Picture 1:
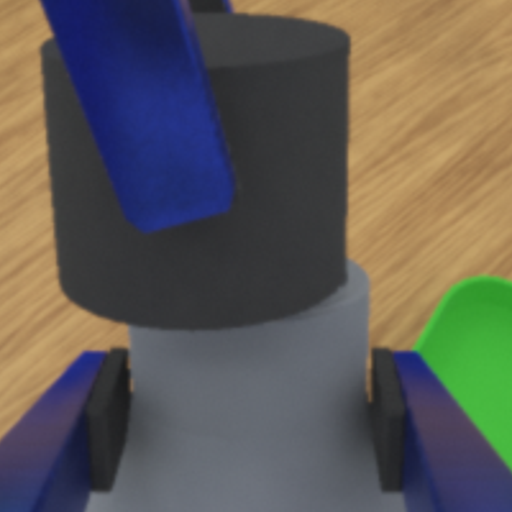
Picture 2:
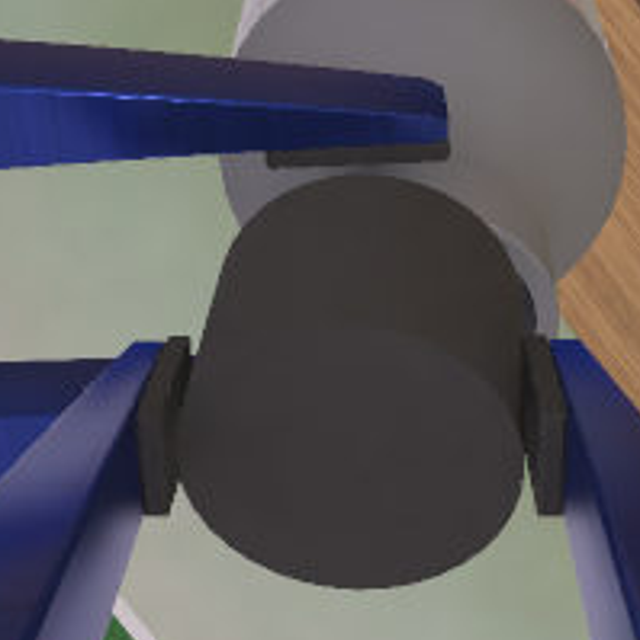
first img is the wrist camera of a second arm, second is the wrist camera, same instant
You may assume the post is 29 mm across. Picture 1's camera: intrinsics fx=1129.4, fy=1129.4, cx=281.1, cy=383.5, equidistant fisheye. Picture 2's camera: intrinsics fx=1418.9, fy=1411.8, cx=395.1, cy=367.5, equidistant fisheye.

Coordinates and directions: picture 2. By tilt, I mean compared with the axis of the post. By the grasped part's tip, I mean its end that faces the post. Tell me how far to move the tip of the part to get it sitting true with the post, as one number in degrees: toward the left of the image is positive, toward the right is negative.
3.5°

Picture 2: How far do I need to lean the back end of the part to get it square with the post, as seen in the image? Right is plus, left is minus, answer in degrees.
3.5°

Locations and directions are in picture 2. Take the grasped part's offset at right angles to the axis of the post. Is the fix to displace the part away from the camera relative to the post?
Yes

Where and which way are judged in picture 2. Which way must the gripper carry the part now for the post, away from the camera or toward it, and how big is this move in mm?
Away from the camera, 5 mm.

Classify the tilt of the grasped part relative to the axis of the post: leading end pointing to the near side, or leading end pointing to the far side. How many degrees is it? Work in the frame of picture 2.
far side, 0.2°

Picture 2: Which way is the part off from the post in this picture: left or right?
left

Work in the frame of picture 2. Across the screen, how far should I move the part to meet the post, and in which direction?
6 mm to the right
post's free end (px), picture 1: (248, 275)
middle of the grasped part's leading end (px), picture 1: (202, 270)
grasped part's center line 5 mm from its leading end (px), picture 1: (200, 229)
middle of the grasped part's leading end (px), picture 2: (369, 304)
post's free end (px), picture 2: (429, 326)
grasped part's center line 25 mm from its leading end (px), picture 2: (349, 456)
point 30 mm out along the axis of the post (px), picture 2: (435, 512)
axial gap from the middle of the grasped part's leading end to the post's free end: 3 mm
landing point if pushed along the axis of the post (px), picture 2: (369, 290)
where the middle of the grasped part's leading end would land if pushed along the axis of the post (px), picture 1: (202, 293)
